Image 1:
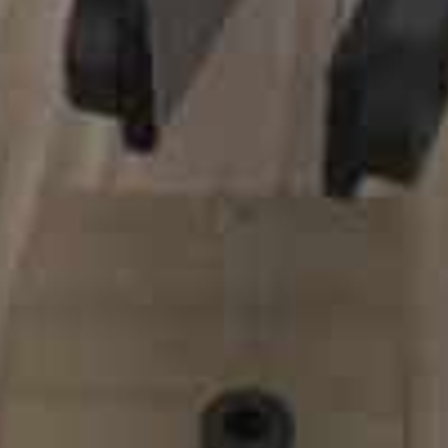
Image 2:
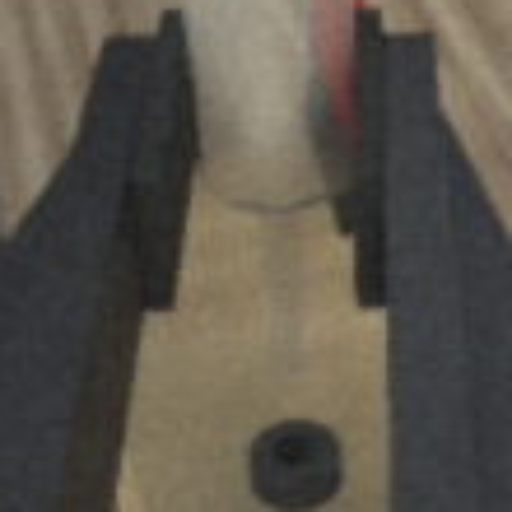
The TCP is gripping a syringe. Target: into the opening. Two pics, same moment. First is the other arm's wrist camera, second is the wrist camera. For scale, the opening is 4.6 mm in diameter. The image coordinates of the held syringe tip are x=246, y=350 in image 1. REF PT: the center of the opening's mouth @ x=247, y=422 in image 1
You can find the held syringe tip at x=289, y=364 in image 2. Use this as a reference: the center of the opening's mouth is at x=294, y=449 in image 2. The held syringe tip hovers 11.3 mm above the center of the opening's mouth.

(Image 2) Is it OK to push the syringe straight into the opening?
Yes. It's lined up and straight, so guide it straight in.
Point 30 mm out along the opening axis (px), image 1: x=245, y=207
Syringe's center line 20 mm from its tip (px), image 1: x=246, y=195
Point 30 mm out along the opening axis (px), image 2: x=280, y=208
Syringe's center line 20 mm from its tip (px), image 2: x=279, y=198
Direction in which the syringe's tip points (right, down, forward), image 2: [0.01, 0.83, 0.56]
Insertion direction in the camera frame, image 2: [0.01, 0.83, 0.56]
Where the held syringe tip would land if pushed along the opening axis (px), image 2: x=294, y=449
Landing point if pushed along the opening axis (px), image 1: x=247, y=422
